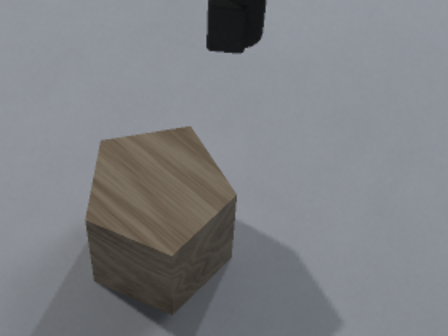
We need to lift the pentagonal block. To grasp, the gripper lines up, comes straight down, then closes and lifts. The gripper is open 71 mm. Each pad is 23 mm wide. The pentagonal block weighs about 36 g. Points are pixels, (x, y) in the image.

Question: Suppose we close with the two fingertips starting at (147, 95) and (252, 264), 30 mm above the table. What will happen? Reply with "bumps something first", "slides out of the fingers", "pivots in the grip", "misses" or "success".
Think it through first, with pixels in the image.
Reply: Way in: clear.
The fingers overlap it by 11 mm from their tips.
Width at the pads: 38 mm
Once gripped, the pads press on it about 20° from head-on.
Weight: about 36 g
Center of mass: (158, 219), 14 mm horizontally from the middle of where it's gripped
The pads can hold that.
Answer: success
